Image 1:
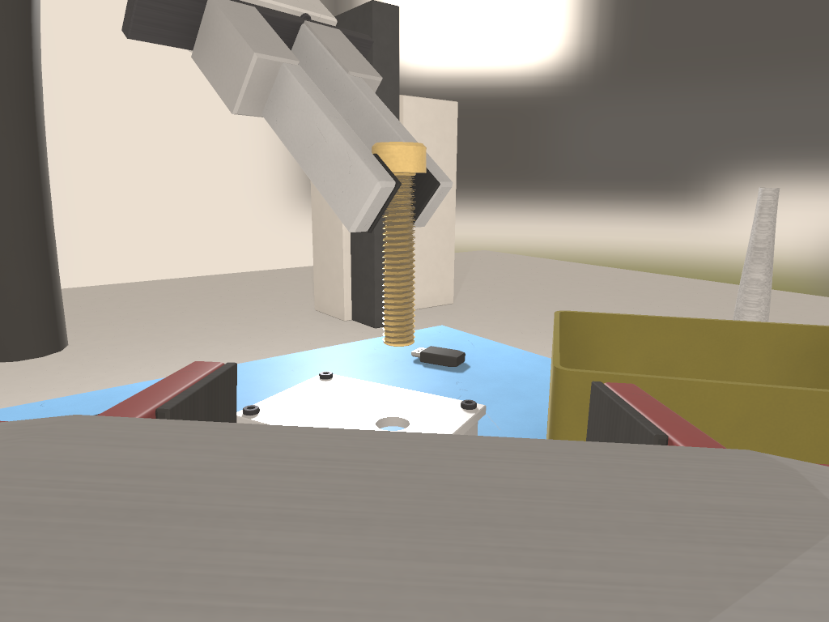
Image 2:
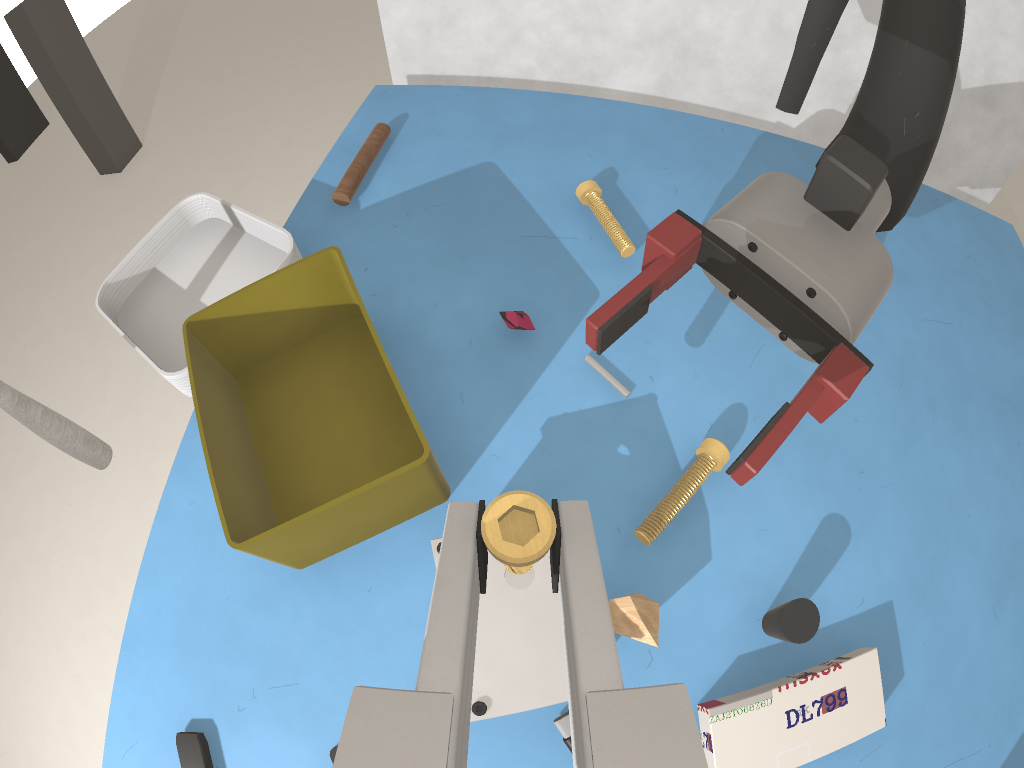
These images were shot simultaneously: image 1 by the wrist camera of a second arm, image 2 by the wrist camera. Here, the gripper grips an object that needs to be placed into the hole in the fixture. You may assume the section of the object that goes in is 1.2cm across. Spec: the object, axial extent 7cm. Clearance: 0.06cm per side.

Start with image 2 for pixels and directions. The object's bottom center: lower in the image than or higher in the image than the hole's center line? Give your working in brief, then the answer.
Bottom at [518, 559], hole at [519, 575]
Gap along the axis ≈ 32.7 mm
Pushed straight in, it lands at [519, 568]
Its miss has a component of 6.6 px toward the top of the picture
Scale that way ≈ 2.23 px/mm
Offset = 6.6 / 2.23 = 3.0 mm
Answer: Higher

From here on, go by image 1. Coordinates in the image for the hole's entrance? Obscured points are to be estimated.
[392, 423]

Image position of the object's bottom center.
[398, 342]

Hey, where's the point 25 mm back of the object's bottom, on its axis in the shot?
[398, 275]

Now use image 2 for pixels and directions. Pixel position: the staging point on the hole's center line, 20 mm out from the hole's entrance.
[519, 570]

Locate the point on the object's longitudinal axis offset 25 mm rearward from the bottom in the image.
[518, 550]

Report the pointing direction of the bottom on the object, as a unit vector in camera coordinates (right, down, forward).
[0.02, 0.45, 0.89]

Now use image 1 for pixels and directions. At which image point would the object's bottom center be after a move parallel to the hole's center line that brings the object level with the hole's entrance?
[398, 425]

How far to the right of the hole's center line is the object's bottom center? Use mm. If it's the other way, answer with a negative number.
2.3

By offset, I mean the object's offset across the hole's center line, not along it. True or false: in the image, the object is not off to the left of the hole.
True
